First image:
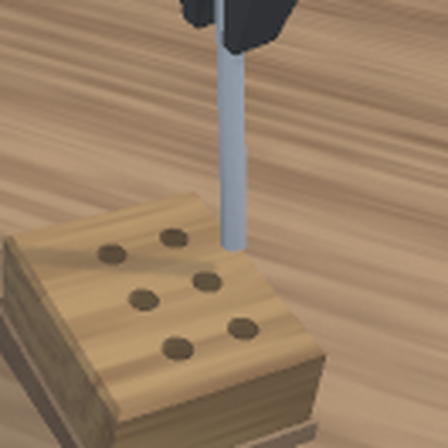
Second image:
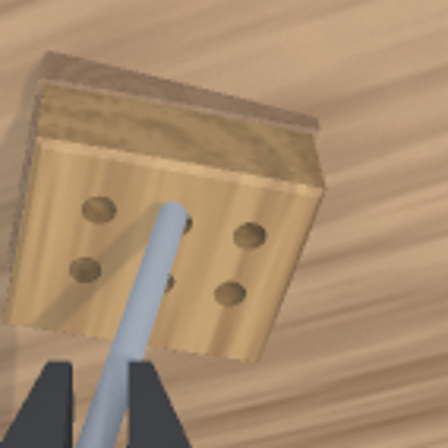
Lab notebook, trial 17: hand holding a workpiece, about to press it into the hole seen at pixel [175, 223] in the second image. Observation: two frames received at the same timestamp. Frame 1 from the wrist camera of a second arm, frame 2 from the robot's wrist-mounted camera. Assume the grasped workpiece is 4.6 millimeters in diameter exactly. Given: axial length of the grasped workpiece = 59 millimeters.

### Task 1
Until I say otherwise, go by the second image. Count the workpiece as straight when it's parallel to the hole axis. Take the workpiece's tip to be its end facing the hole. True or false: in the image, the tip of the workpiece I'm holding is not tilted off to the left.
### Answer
True

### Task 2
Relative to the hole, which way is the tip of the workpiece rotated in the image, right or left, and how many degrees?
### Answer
Right, 13 degrees

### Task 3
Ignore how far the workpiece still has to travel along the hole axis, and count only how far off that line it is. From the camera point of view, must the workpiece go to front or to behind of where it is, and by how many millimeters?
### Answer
To behind, 6.2 mm

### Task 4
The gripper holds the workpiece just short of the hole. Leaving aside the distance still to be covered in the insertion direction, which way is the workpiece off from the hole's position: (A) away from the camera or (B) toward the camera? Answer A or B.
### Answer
B

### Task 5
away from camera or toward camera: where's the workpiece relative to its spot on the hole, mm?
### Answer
toward camera, 6.2 mm
